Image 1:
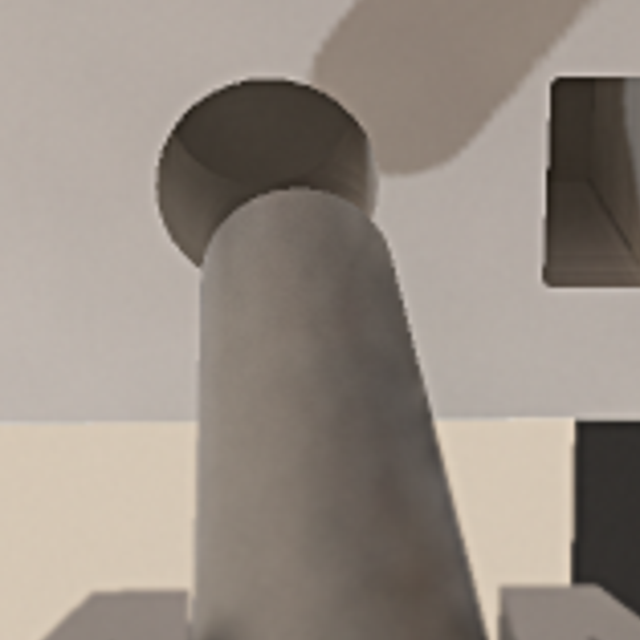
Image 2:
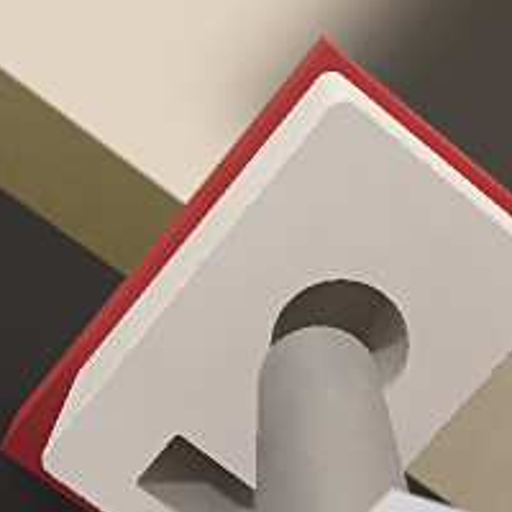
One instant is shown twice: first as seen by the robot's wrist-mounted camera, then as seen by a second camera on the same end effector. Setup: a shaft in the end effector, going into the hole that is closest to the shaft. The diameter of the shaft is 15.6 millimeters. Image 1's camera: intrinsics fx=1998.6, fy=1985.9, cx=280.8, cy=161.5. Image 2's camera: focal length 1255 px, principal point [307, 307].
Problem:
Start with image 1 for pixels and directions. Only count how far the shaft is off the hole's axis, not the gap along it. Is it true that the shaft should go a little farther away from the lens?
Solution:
No
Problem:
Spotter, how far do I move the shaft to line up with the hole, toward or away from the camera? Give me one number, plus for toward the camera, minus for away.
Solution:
+3.2 mm
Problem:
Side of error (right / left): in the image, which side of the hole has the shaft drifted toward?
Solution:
Right
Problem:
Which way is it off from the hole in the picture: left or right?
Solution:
Right
